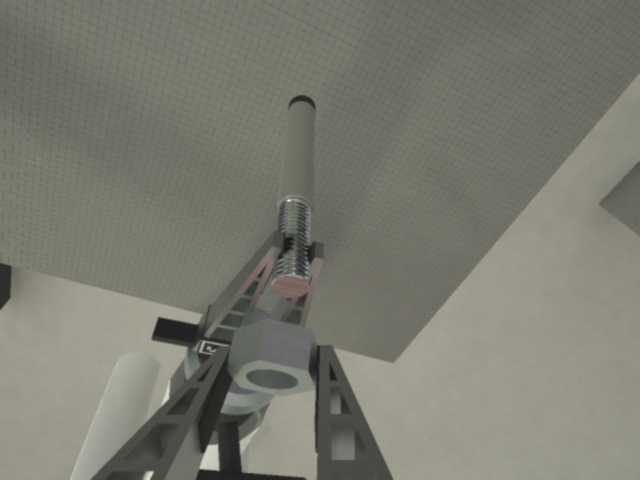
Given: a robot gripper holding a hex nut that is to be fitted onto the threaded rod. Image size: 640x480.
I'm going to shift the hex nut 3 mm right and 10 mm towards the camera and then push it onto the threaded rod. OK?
No. That move goes the wrong way. Tilt the hex nut's tail end 4 deg right and 6 deg towards the camera, pivoting on its leading end. Move the hex nut 3 mm right and 10 mm away from the camera. Then push it straight on.

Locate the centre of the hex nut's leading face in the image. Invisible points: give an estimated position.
(278,339)

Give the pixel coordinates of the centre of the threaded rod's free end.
(290,287)

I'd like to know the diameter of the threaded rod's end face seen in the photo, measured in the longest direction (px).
36 px

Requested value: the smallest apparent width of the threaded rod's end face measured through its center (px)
22 px

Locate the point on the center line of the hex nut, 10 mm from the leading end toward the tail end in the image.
(273,368)

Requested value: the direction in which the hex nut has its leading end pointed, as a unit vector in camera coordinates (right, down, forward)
[0.09, -0.76, 0.64]

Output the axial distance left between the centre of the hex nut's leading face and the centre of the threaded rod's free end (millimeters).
30 mm

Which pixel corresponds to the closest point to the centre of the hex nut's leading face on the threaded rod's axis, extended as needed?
(286,354)

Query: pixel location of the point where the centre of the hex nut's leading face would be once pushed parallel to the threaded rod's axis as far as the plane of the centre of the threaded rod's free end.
(284,270)
